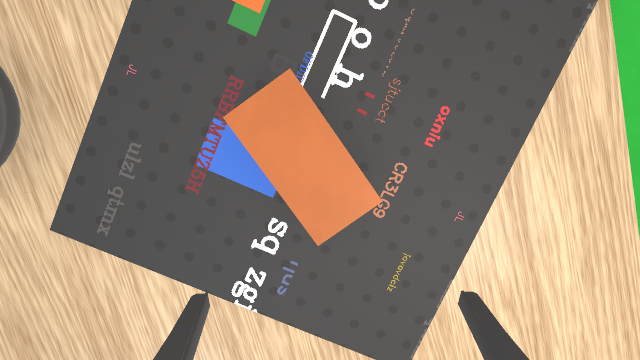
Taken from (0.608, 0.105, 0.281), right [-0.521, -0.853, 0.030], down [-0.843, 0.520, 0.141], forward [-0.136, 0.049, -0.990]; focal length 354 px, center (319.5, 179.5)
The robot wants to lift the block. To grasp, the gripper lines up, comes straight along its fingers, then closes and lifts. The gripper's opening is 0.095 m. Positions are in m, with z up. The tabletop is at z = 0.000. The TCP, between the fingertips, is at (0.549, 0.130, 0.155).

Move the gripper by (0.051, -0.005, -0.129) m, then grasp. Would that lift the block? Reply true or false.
false
